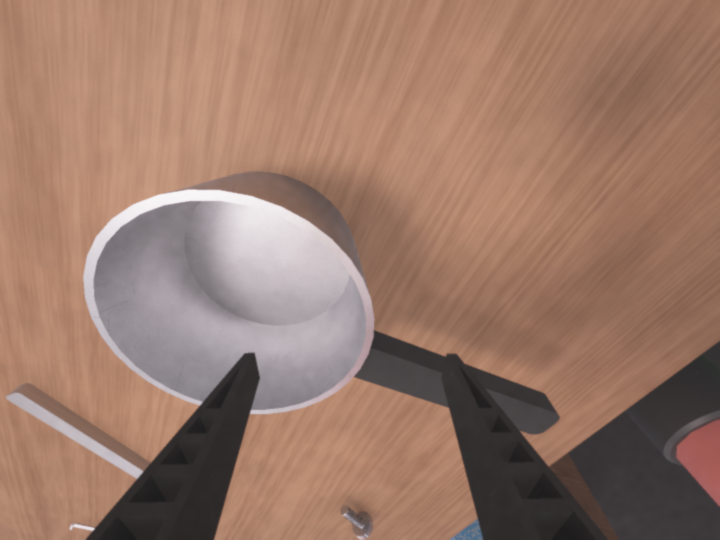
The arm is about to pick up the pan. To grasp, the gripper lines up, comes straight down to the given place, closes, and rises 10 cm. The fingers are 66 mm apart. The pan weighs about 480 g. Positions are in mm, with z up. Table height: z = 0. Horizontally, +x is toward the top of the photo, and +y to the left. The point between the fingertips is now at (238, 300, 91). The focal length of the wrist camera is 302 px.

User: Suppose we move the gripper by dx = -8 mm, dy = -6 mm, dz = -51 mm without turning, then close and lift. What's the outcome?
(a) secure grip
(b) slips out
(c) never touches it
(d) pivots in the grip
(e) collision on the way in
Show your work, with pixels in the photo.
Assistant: Open fingertips: (300, 298) and (428, 299)
Their height above the table: 40 mm
Way in: clear.
The fingers overlap it by 24 mm from their tips.
Width at the pads: 6 mm
Once gripped, the pads press on it about 5° from head-on.
Weight: about 480 g
Center of mass: (275, 287), 49 mm horizontally from the middle of where it's gripped
The pads can hold that.
Answer: a
